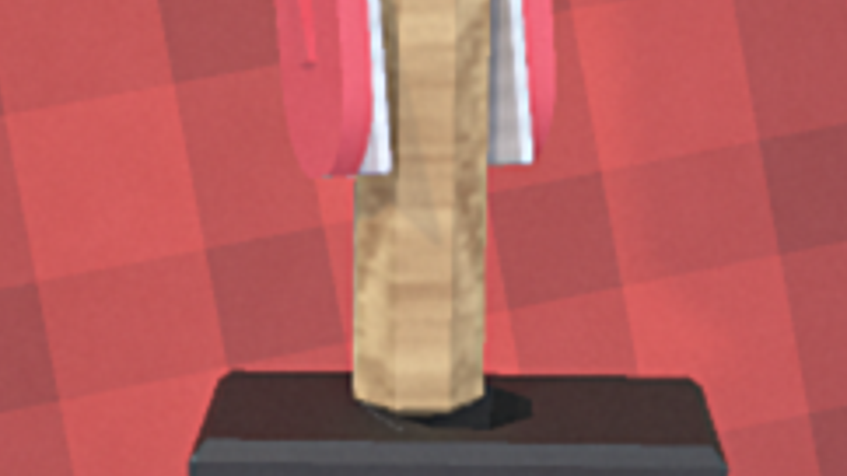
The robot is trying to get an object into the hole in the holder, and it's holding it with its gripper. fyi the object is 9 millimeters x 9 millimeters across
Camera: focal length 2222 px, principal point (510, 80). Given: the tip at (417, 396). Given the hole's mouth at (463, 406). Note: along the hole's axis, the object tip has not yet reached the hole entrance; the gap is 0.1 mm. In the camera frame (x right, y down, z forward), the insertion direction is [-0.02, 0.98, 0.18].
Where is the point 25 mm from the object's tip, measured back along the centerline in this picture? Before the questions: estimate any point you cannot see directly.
(421, 52)
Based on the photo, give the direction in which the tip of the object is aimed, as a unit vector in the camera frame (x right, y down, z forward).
[-0.02, 0.98, 0.18]
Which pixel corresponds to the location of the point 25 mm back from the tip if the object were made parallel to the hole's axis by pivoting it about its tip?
(421, 52)
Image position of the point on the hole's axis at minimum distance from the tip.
(463, 404)
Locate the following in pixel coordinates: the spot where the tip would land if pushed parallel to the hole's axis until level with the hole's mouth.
(417, 398)
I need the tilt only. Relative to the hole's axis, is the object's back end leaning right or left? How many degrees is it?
0 degrees
